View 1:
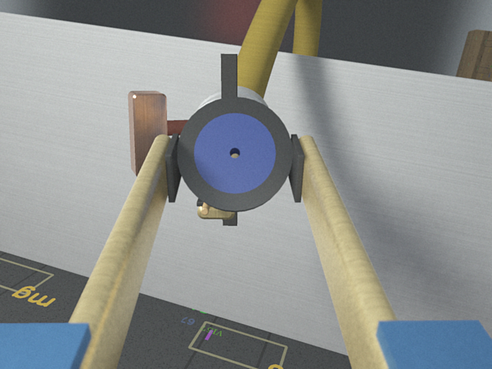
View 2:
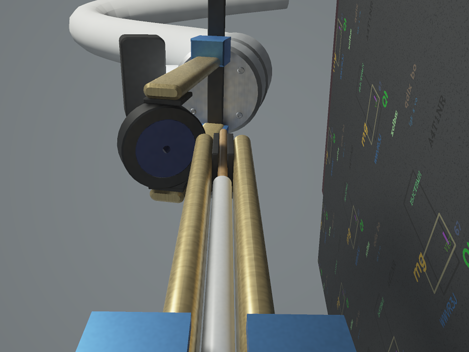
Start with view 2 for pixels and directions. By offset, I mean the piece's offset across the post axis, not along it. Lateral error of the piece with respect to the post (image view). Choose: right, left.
Left
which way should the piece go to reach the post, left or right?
right
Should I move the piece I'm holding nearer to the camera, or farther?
I should move it nearer.
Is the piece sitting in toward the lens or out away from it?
out
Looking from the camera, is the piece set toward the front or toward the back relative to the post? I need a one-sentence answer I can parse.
It is set toward the back.
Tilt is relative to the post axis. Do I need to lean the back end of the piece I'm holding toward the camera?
Yes.
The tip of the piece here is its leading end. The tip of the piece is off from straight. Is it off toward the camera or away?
toward
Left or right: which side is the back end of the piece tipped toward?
Left
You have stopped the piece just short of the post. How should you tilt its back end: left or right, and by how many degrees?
Right, 23°
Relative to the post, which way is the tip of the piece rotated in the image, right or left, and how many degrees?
Right, 23 degrees
